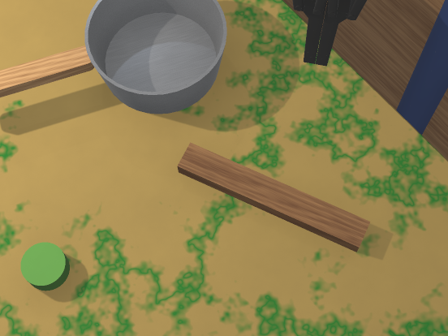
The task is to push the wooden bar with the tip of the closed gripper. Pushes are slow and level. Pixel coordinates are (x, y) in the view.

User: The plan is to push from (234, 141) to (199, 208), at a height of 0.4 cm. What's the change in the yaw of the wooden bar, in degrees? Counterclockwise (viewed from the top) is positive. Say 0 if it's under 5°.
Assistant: 33

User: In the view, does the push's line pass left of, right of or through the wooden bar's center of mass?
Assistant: Left of it

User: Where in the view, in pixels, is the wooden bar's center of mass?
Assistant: (271, 196)
